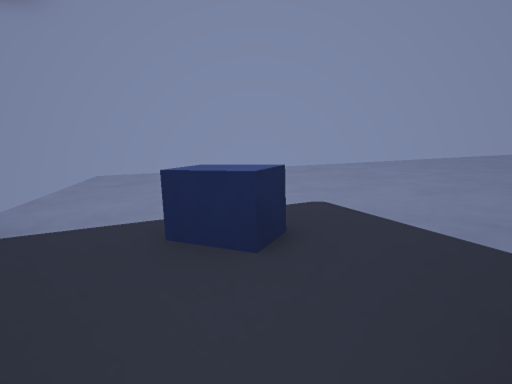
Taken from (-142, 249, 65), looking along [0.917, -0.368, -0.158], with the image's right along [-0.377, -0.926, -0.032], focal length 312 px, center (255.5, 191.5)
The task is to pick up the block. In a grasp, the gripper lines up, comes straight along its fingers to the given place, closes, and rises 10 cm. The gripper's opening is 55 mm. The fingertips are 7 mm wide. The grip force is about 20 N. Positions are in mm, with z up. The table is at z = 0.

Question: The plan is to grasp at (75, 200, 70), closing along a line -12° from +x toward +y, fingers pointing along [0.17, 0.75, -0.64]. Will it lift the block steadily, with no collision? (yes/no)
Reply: no
